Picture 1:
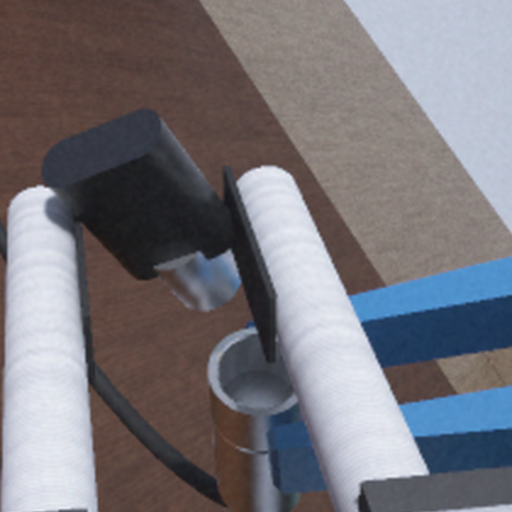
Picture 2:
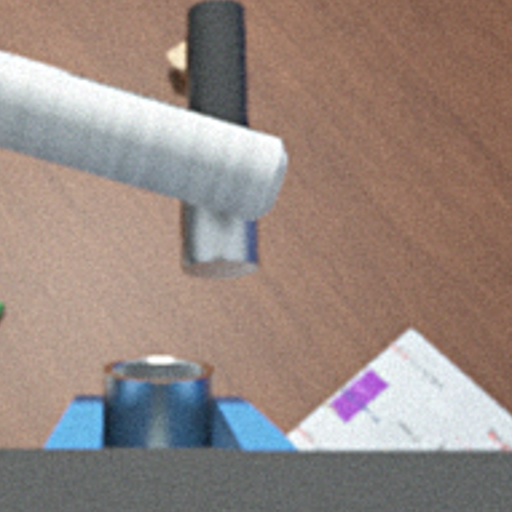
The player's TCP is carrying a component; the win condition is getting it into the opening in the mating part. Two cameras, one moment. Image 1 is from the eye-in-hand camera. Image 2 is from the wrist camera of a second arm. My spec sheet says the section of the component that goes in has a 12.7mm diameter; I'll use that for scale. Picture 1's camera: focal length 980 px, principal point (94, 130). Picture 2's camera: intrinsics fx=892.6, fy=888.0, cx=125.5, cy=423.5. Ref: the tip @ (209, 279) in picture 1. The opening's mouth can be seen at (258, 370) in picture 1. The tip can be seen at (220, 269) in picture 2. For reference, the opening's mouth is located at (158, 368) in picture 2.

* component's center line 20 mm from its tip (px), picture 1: (159, 220)
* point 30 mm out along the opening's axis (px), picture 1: (256, 269)
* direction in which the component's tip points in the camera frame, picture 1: [0.48, 0.59, 0.65]
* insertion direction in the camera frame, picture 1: [0.12, 0.70, 0.70]
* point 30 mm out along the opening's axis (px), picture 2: (161, 175)
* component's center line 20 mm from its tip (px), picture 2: (217, 151)
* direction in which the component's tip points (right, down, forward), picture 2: [0.02, 1.00, -0.09]
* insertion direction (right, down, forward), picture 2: [-0.01, 0.96, 0.29]
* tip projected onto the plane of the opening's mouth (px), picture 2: (216, 360)
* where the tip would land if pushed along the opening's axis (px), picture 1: (213, 328)

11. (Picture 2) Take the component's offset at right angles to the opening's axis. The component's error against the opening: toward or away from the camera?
Away

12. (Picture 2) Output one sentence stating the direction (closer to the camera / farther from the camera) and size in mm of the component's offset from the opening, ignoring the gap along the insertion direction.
The component is 7 mm farther from the camera.

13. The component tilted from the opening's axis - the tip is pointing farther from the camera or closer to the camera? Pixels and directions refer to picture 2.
closer

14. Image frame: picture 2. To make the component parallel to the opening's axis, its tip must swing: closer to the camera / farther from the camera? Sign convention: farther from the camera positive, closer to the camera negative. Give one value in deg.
22

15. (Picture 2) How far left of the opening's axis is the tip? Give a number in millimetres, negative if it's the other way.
-10

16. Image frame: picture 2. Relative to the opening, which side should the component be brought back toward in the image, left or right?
Left

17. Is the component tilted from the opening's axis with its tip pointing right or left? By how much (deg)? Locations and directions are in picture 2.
3° right

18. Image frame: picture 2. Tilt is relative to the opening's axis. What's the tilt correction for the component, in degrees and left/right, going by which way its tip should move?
3° left

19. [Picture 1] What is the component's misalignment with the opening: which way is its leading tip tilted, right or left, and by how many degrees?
Right, 22 degrees
